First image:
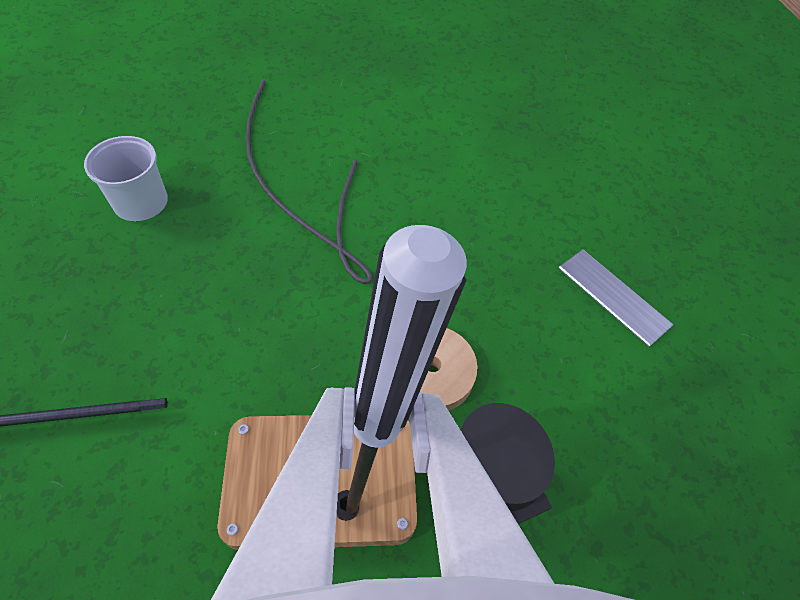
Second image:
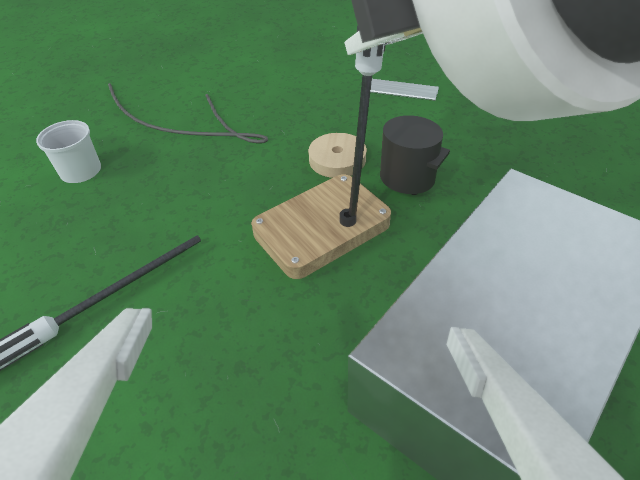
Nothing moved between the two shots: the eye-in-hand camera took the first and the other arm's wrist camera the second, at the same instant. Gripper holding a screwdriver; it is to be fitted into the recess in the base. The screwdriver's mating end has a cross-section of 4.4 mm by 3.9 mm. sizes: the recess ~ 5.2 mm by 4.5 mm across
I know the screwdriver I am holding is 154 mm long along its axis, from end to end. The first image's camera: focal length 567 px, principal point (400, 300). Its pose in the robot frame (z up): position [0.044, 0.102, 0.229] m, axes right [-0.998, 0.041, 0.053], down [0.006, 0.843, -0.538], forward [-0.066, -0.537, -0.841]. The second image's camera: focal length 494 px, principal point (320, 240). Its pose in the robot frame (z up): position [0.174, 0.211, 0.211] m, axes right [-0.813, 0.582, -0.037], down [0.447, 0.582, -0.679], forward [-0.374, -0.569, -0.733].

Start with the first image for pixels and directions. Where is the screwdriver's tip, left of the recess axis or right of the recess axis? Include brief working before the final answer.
Lower end at (351, 508), recess at (346, 503)
Gap along the axis ≈ 0.2 mm
Pushed straight in, it lands at (351, 508)
Its miss has a component of 5.4 px right
Scale that way ≈ 2.77 px/mm
Offset = 5.4 / 2.77 = 1.9 mm
Answer: right
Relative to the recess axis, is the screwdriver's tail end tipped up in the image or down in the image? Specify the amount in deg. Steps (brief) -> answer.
Lower end at (351, 508)
50 mm back along its center line: (363, 468)
If it were straight, that would be at (348, 468)
The difference has a component of 0.3 px up in the image
At about 3.5 px/mm, that's 0.3 / 3.5 = 0.1 mm
Its tail end leans asin(0.1 / 50) = 0° that way
Answer: 0°
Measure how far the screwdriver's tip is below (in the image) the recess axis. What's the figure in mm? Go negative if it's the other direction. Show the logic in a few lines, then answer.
Lower end at (351, 508), recess at (346, 503)
Gap along the axis ≈ 0.2 mm
Pushed straight in, it lands at (351, 508)
Its miss has a component of 4.6 px down in the image
Scale that way ≈ 2.87 px/mm
Offset = 4.6 / 2.87 = 1.6 mm
Answer: +1.6
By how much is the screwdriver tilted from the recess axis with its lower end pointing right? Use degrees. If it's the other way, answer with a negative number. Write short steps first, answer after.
Lower end at (351, 508)
50 mm back along its center line: (363, 468)
If it were straight, that would be at (348, 468)
The difference has a component of 15.1 px right
At about 3.49 px/mm, that's 15.1 / 3.49 = 4.3 mm
Its tail end leans asin(4.3 / 50) = 5° that way, so its lower end points left
Answer: -5
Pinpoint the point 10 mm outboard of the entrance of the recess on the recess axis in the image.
(345, 496)
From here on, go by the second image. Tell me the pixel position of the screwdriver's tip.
(352, 214)
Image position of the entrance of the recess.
(348, 214)
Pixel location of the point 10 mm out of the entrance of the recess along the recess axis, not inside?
(348, 201)
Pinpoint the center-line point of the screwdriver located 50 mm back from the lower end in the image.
(360, 138)
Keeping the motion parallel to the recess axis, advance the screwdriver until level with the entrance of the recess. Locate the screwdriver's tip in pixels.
(352, 214)
